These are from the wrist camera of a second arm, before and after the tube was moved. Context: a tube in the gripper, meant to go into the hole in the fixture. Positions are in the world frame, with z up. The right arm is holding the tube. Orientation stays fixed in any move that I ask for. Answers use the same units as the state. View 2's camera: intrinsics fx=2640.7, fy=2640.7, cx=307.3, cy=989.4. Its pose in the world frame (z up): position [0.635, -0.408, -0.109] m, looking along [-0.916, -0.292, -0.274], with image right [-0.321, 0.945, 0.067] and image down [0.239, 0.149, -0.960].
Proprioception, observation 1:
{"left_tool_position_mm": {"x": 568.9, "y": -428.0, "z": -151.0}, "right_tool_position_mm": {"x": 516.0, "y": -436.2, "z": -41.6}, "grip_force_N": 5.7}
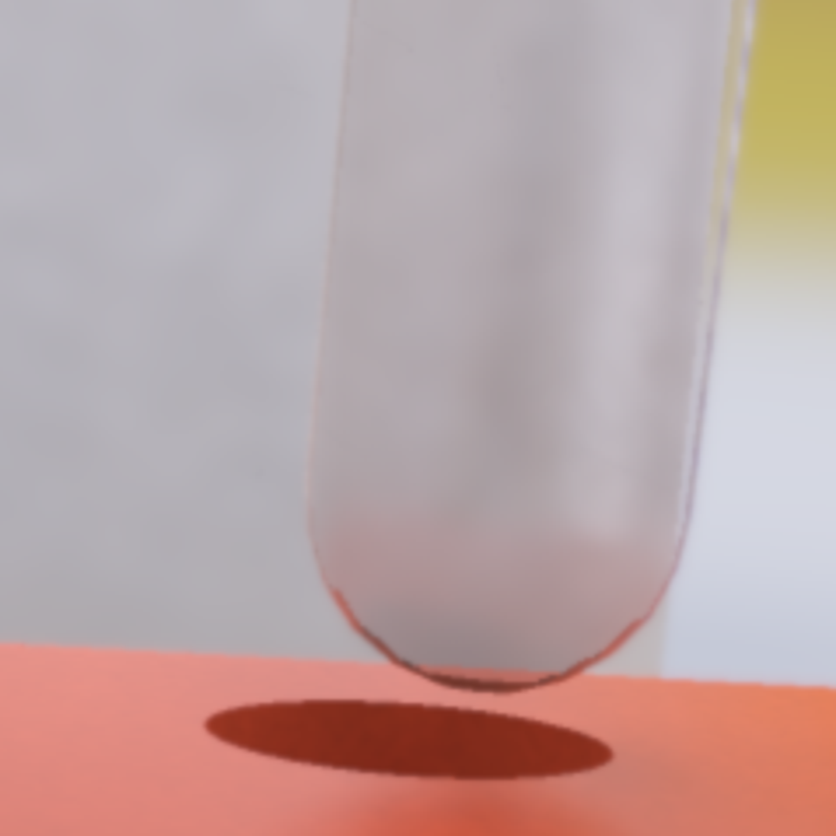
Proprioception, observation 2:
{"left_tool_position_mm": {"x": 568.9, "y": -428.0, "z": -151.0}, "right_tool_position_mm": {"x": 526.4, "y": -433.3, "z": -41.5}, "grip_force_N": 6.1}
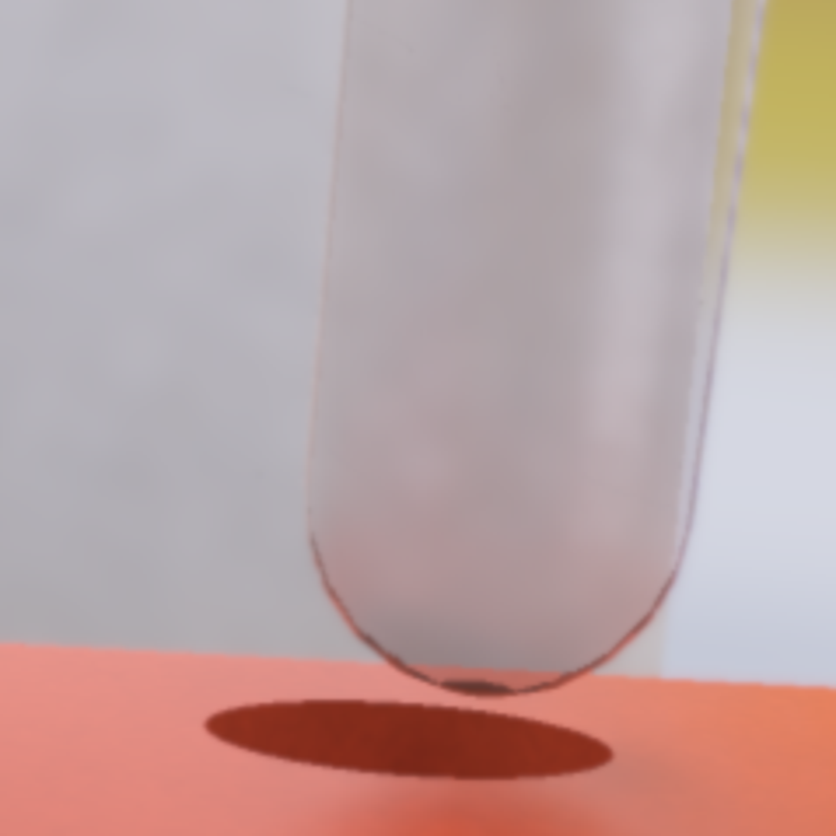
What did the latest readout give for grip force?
6.1 N

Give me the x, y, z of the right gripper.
{"x": 526.4, "y": -433.3, "z": -41.5}

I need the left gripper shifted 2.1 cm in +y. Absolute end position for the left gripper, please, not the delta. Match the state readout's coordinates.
{"x": 568.9, "y": -407.0, "z": -151.0}
